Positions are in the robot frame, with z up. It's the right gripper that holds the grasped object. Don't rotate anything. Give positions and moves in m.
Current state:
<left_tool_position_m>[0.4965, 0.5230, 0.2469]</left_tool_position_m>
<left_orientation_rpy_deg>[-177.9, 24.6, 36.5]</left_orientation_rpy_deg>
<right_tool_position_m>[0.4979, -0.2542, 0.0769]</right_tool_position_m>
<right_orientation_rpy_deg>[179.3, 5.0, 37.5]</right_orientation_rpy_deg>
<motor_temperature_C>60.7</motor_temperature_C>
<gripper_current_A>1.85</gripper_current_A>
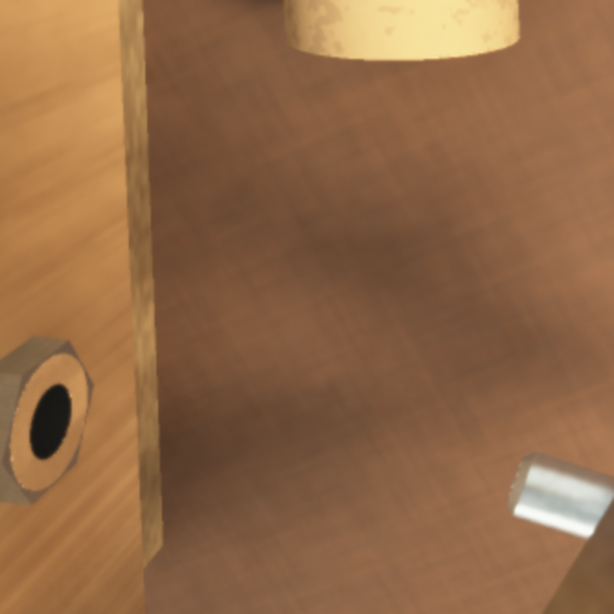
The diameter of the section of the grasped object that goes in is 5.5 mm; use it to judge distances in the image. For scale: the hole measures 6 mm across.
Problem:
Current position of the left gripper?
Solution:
[0.4965, 0.5230, 0.2469]
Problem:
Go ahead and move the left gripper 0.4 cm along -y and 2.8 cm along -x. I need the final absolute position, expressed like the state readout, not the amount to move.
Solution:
[0.4685, 0.5190, 0.2469]
